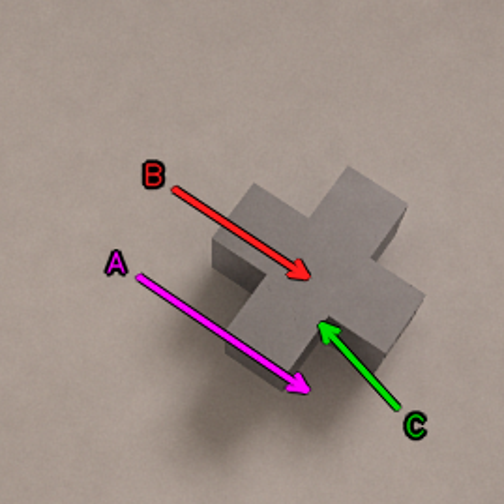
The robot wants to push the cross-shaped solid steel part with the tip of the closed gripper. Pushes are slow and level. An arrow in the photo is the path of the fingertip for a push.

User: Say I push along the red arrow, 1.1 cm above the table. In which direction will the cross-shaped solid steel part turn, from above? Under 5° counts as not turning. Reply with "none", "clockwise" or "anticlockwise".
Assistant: none
